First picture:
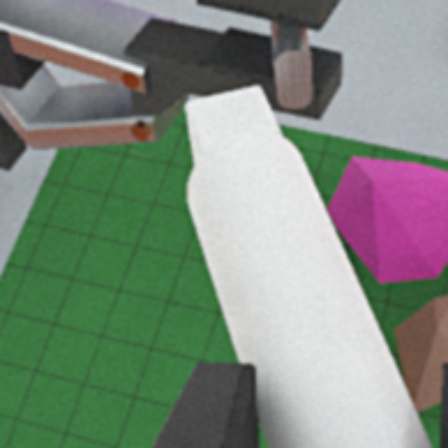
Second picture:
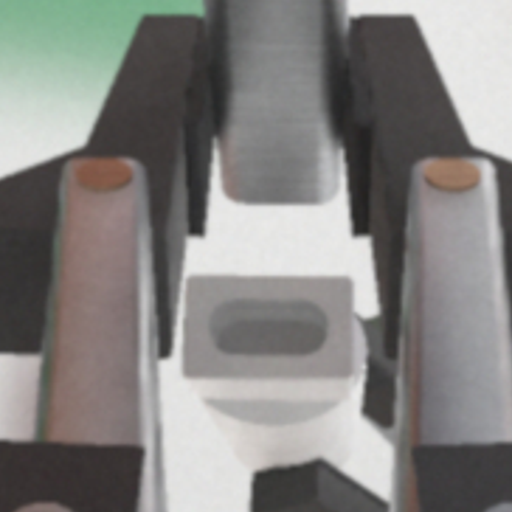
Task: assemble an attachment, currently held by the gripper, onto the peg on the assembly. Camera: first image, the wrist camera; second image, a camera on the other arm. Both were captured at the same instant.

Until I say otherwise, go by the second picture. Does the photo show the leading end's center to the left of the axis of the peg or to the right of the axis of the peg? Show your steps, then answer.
Leading end at [268, 327], peg at [280, 181]
Gap along the axis ≈ 13.0 mm
Pushed straight on, it lands at [265, 276]
Its miss has a component of 18.5 px to the left
Scale that way ≈ 8.9 px/mm
Offset = 18.5 / 8.9 = 2.1 mm
Final answer: left
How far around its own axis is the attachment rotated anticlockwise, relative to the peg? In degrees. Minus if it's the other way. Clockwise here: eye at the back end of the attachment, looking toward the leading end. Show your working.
Across its leading end, its midline runs from [182, 325] to [354, 327]
Matched to the peg, that would run from [182, 325] to [354, 327]
So it's rolled about 0°
Final answer: 0
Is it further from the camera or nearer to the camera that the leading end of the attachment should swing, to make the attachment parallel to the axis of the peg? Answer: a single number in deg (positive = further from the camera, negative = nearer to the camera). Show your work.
Leading end at [268, 327]
50 mm back along its center line: [285, 400]
If it were straight, that would be at [275, 463]
The difference has a component of 60.6 px further from the camera
At about 5.83 px/mm, that's 60.6 / 5.83 = 10.4 mm
Its back end leans asin(10.4 / 50) = 12° that way, so its leading end points nearer to the camera
Final answer: 12
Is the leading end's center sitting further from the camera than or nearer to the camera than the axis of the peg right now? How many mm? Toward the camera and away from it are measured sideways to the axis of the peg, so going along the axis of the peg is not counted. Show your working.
The second picture: leading end at [268, 327], peg at [280, 181]
The first picture: leading end at [228, 138], peg at [294, 80]
Let g be the gap along the axis, d the offset away from the second picture's camera, and s the offset to the right in the second picture
s ≈ -2.1 mm
In the second picture it looks 17.5 mm out along the axis: 0.54 g - 0.84 d - 0.01 s = 17.5
In the first picture it looks 8.7 mm out along the axis: 0.63 g + 0.09 d - 0.77 s = 8.7
Solving: g = 13.0 mm, d = -12.4 mm
Final answer: nearer, 12.4 mm
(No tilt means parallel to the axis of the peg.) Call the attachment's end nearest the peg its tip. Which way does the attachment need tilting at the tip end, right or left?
Right
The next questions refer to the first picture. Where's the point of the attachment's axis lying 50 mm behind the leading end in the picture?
[313, 358]
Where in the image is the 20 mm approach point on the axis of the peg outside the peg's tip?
[303, 154]
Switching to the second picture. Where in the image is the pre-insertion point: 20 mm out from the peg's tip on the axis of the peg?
[282, 264]
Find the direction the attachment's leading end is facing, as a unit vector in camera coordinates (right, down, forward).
[-0.05, -0.51, -0.86]
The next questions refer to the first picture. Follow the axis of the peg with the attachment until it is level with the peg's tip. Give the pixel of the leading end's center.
[226, 91]
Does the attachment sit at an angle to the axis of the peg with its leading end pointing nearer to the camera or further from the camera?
further
